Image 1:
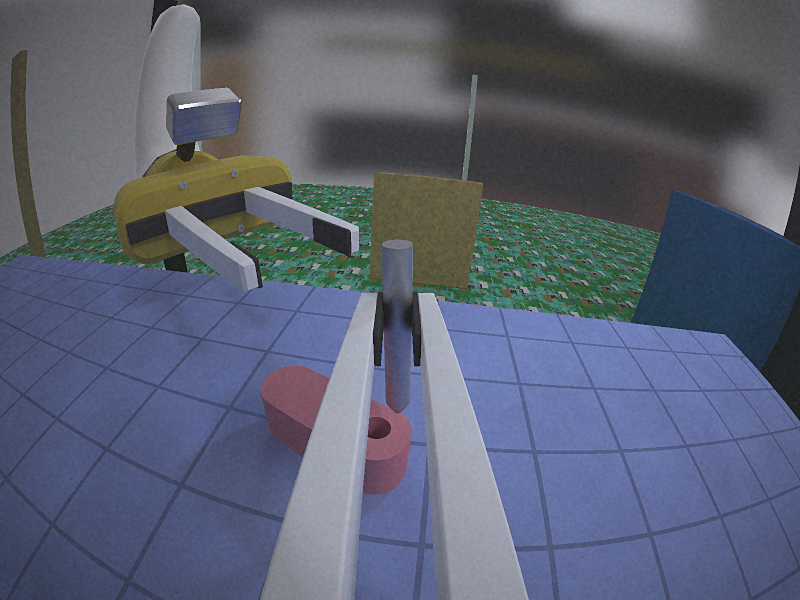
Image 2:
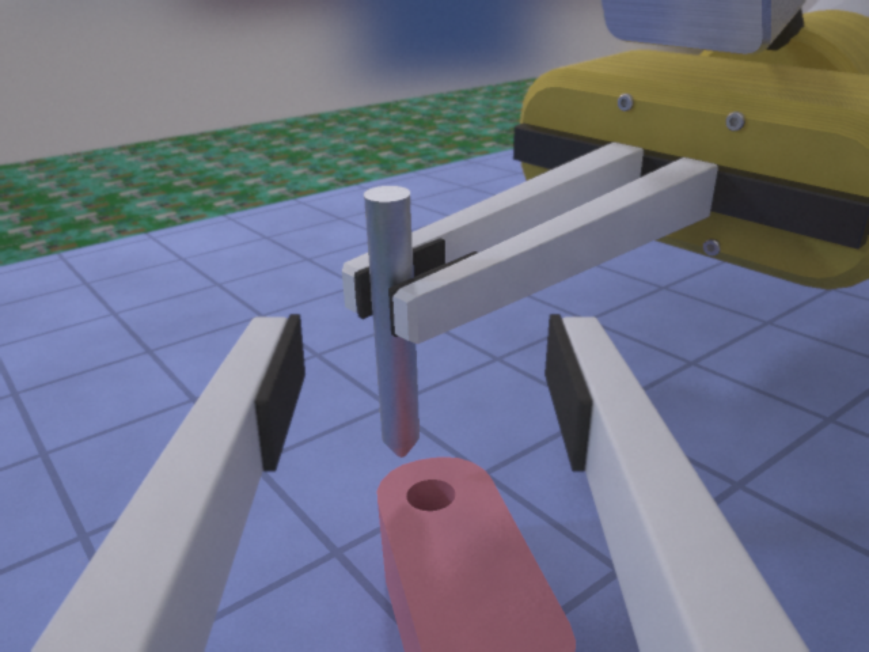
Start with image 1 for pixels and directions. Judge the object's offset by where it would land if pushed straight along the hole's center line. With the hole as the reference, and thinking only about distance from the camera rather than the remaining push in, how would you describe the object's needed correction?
Closer to the camera

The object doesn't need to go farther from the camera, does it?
No, it doesn't.

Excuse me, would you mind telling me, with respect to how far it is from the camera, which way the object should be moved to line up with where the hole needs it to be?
Nearer the camera

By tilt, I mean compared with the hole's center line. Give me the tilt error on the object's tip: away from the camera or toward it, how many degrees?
Toward the camera, 2°

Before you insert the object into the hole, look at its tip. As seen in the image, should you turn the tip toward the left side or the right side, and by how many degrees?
The left side, 4 degrees

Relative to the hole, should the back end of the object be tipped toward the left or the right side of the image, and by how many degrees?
Toward the right side, 4 degrees

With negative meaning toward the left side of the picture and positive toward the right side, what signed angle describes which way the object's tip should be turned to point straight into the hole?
-4°

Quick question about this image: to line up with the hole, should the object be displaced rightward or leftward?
It should be displaced leftward.

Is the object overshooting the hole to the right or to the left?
right

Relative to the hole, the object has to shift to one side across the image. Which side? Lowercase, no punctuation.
left
